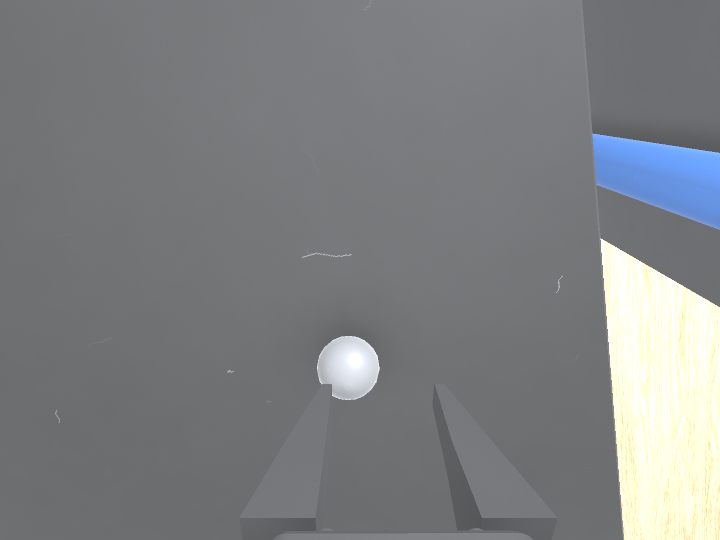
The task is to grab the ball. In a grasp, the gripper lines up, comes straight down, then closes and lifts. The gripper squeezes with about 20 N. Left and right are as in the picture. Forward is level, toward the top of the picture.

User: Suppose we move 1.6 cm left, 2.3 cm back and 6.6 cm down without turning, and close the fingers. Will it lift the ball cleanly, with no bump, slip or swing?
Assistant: No.

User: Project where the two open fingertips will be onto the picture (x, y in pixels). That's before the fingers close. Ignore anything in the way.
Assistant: (312, 347) and (382, 347)

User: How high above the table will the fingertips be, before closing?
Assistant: 2.4 cm
